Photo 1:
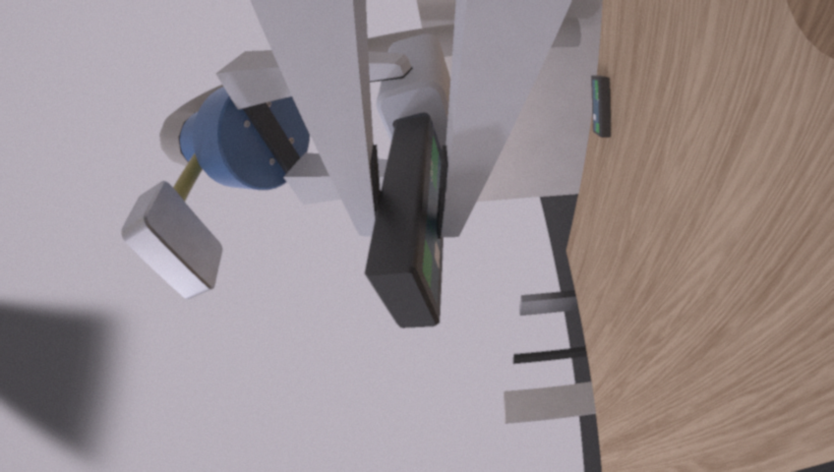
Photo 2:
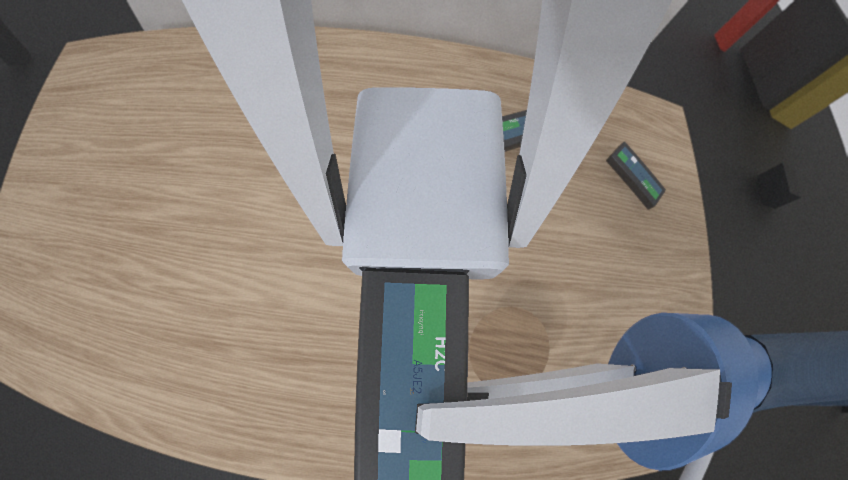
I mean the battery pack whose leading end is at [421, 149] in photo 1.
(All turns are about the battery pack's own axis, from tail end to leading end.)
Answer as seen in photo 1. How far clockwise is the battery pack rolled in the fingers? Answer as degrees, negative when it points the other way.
-15.7
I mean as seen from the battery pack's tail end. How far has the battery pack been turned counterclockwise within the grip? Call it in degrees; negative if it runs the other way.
15.7
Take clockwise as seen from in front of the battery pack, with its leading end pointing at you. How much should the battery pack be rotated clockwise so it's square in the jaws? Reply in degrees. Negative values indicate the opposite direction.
-15.7
